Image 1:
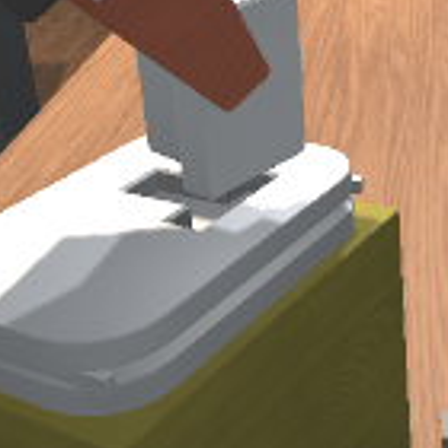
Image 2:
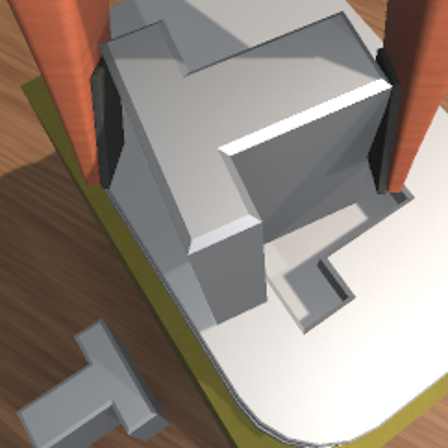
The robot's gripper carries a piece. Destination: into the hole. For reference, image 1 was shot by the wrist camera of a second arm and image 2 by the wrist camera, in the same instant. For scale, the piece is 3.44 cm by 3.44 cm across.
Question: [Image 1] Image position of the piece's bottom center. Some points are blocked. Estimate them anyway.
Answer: (213, 160)
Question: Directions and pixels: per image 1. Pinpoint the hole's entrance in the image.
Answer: (188, 189)
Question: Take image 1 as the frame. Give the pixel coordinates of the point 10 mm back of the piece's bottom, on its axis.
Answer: (209, 125)
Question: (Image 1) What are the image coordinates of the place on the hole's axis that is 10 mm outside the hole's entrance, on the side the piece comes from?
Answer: (184, 156)
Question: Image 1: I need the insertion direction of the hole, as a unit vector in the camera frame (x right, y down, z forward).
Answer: [0.08, 0.92, 0.37]
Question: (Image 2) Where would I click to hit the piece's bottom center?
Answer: (263, 208)
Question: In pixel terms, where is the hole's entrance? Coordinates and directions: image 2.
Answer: (323, 211)
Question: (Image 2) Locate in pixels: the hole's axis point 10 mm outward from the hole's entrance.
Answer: (328, 194)
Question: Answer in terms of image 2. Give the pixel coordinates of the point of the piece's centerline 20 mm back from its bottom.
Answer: (260, 167)
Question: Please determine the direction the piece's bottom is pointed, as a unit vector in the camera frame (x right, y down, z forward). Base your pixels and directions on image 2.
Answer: [0.03, 0.45, 0.89]
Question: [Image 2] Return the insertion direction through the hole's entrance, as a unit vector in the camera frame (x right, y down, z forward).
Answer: [-0.03, 0.45, 0.89]
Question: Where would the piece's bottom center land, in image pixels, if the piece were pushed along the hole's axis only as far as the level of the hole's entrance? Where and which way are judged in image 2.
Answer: (261, 228)
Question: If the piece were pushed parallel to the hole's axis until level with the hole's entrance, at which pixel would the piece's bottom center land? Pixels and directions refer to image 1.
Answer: (218, 203)
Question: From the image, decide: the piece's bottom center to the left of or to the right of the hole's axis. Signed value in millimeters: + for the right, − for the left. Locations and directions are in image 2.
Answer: -12.2
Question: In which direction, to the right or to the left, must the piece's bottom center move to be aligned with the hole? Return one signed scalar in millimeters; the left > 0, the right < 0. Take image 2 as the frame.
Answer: -12.2
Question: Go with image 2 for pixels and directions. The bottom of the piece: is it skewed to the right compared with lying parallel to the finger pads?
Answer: Yes
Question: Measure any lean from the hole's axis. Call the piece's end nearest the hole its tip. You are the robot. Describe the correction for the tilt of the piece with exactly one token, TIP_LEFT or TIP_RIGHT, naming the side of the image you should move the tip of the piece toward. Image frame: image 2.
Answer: TIP_LEFT
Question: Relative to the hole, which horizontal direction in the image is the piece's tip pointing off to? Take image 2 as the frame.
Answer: Right
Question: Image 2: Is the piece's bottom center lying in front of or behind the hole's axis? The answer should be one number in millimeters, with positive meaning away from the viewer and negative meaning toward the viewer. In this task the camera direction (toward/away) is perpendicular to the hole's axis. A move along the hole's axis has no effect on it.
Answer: -7.0
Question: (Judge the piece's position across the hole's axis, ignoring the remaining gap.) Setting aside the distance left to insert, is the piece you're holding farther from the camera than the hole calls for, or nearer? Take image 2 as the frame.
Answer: Nearer
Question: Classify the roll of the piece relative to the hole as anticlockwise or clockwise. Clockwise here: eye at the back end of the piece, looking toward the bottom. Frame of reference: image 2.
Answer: Clockwise
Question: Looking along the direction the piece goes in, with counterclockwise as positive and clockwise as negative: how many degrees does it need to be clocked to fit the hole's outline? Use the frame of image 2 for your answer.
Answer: 9°
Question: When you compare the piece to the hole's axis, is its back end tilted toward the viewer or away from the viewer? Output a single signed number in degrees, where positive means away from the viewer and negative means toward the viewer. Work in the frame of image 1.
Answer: -3
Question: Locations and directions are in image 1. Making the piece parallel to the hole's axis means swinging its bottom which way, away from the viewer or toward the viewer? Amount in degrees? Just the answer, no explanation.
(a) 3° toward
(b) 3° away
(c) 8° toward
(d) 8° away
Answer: a
